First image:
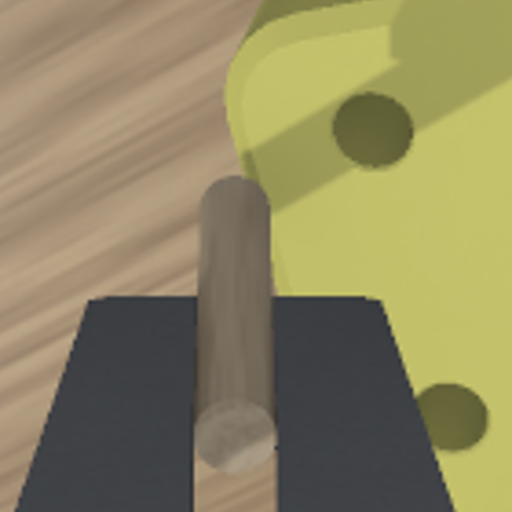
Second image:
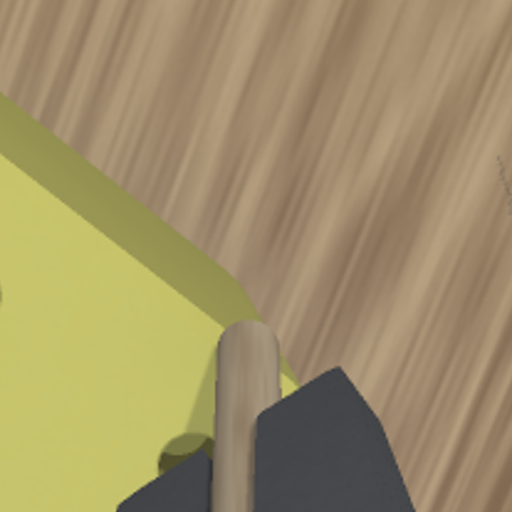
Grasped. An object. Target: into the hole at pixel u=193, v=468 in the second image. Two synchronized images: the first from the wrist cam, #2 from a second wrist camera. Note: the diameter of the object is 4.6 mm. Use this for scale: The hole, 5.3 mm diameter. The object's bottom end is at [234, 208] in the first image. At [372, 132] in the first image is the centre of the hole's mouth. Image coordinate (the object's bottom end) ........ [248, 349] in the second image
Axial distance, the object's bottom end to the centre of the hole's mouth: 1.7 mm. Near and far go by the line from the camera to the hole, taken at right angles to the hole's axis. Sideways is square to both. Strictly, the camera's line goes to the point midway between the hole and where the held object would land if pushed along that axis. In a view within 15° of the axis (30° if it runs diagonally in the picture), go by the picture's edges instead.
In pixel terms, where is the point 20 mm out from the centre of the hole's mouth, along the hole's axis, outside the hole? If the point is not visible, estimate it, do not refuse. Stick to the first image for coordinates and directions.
[321, 272]
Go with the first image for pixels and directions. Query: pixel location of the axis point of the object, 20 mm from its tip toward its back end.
[234, 342]
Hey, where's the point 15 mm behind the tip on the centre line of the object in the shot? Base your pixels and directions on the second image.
[248, 437]
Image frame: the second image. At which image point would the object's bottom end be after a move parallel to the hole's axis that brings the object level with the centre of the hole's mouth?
[245, 343]
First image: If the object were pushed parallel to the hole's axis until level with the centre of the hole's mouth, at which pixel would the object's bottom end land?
[239, 197]
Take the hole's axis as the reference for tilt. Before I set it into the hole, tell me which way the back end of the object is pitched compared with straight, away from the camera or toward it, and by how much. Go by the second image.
Away from the camera by 5°
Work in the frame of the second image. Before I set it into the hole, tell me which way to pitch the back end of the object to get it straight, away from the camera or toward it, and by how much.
Toward the camera by 5°
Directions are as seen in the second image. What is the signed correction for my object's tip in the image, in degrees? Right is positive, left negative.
-10°
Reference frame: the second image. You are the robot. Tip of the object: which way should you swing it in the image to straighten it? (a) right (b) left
b
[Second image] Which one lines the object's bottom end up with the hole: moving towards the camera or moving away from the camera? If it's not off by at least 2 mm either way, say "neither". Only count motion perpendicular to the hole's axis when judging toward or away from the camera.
away
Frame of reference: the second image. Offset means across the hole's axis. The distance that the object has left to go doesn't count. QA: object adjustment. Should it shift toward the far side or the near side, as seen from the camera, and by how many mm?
Far side, 7.4 mm
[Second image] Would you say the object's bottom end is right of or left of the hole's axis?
right
